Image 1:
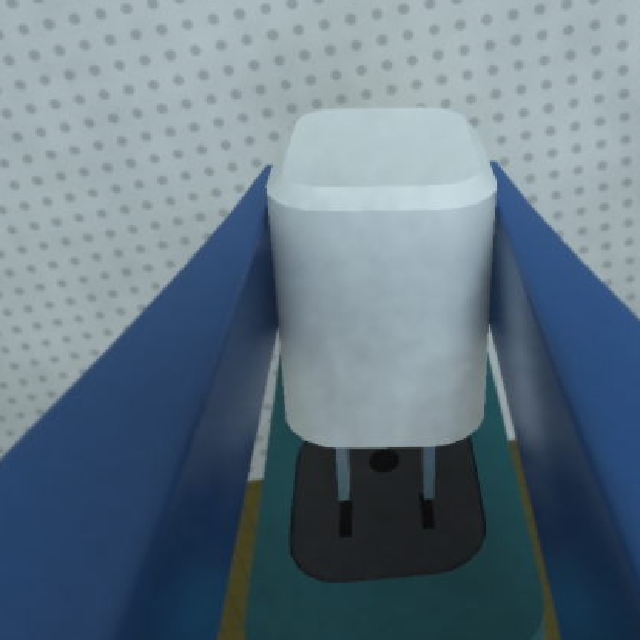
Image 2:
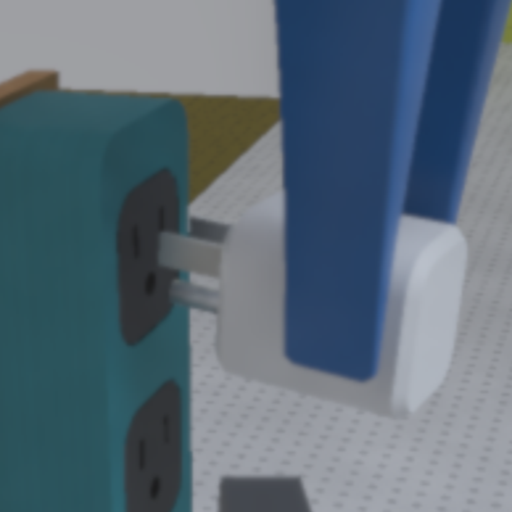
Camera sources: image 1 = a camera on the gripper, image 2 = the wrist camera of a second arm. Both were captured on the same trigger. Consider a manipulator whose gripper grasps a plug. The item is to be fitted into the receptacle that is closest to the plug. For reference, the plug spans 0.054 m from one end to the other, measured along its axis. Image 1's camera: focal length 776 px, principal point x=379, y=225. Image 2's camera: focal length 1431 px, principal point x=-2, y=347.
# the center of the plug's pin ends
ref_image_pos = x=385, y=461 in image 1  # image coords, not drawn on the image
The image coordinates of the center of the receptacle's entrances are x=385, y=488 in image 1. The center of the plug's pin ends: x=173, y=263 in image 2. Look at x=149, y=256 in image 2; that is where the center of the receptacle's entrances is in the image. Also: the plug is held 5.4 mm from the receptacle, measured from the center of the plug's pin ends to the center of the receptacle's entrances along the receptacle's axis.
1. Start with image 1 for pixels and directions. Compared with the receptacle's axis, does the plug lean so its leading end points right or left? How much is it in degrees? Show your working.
Leading end at x=385, y=461
50 mm back along its center line: x=381, y=167
If it were straight, that would be at x=343, y=181
The difference has a component of 39.9 px right
At about 7.8 px/mm, that's 39.9 / 7.8 = 5.1 mm
Its back end leans asin(5.1 / 50) = 6° that way, so its leading end points left
So: Left, 6°
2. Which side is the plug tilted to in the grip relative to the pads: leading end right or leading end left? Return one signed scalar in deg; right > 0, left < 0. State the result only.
0
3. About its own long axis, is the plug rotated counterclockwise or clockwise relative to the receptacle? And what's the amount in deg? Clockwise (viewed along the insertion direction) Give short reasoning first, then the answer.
Across its leading end, its midline runs from x=340, y=462 to x=430, y=461
Matched to the receptacle, that would run from x=340, y=462 to x=430, y=460
So it's rolled about 1° clockwise
So: Clockwise, 1°
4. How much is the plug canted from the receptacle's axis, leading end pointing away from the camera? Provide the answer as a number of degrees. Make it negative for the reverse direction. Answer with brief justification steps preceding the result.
Leading end at x=385, y=461
50 mm back along its center line: x=381, y=167
If it were straight, that would be at x=343, y=181
The difference has a component of 10.8 px away from the camera
At about 3.45 px/mm, that's 10.8 / 3.45 = 3.1 mm
Its back end leans asin(3.1 / 50) = 4° that way, so its leading end points toward the camera
So: -4
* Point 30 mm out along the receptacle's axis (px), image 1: x=362, y=342
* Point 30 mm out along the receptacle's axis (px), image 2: x=294, y=273
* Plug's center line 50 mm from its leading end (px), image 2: x=418, y=321
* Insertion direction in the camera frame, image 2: [-0.87, -0.14, 0.48]
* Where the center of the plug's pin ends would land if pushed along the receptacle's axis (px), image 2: x=148, y=260
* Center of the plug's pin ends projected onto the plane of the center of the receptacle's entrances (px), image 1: x=389, y=485
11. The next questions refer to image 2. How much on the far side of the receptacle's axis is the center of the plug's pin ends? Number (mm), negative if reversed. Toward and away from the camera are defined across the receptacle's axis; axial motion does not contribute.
-0.4
